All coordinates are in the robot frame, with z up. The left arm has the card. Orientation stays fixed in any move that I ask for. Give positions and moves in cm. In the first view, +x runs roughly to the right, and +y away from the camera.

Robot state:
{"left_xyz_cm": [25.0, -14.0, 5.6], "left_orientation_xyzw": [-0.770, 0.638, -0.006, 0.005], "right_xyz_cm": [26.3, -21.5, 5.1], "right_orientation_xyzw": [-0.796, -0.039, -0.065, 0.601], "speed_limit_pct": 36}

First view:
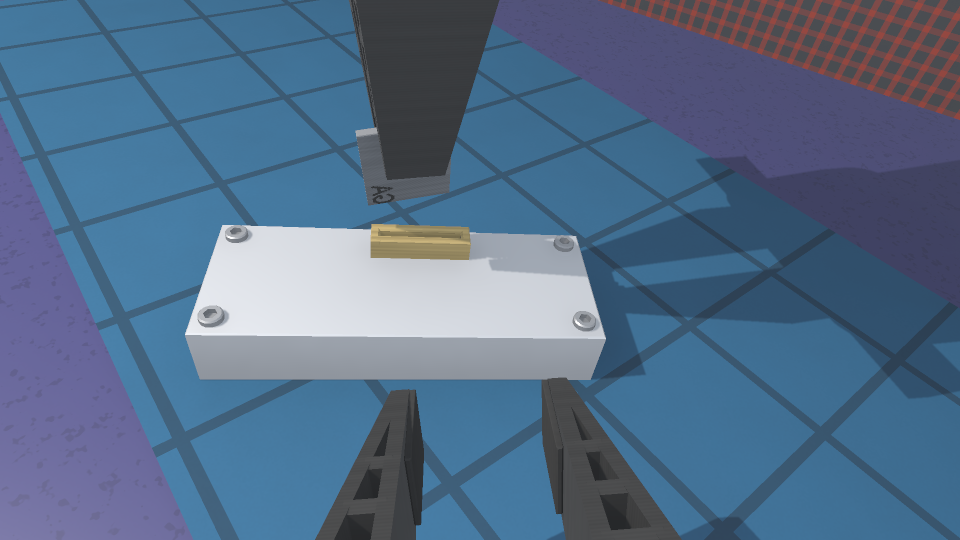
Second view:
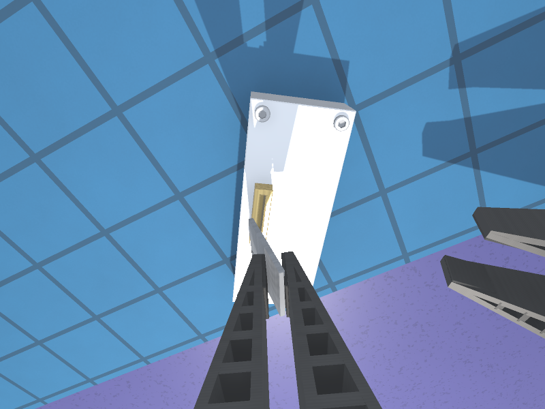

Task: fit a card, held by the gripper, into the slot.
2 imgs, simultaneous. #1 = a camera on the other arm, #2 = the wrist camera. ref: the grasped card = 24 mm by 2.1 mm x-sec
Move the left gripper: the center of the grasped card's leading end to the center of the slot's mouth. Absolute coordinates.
[25.4, -14.3, 4.5]
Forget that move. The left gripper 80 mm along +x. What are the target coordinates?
[33.0, -14.0, 5.6]
